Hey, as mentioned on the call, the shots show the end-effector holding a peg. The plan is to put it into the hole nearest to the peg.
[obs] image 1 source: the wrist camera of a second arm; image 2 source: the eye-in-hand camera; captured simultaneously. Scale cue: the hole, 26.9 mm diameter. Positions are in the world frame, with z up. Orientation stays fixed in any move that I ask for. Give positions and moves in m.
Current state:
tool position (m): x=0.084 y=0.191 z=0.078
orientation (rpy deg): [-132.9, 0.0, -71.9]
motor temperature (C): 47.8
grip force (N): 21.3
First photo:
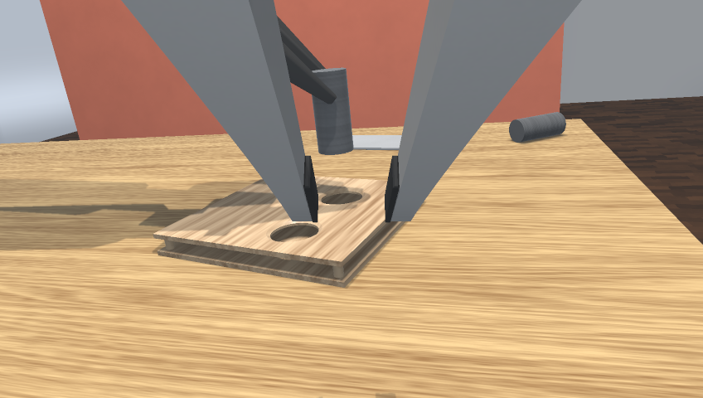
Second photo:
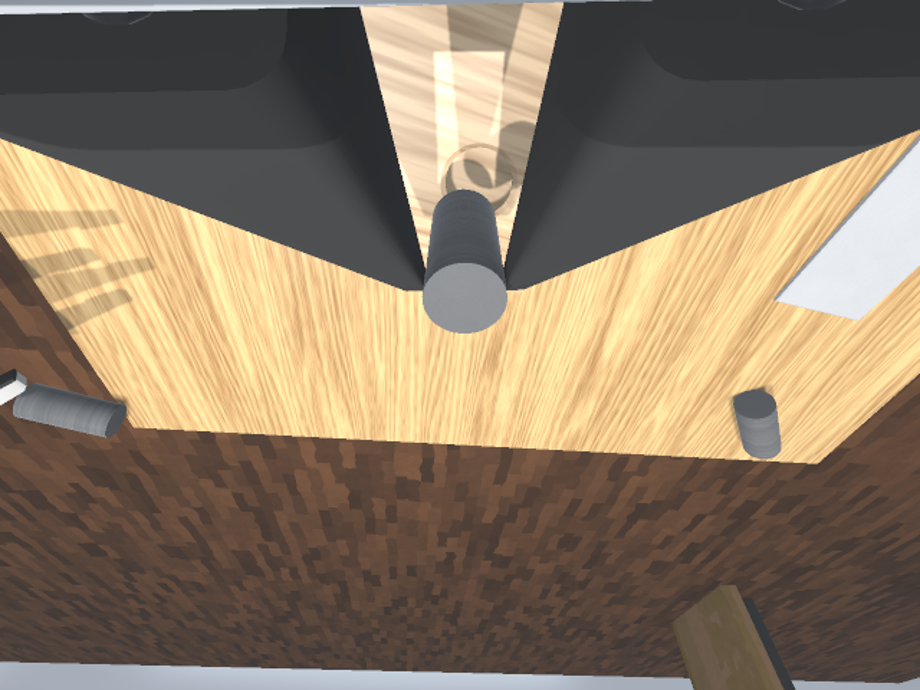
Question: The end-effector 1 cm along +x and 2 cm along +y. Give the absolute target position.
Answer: x=0.094 y=0.211 z=0.078
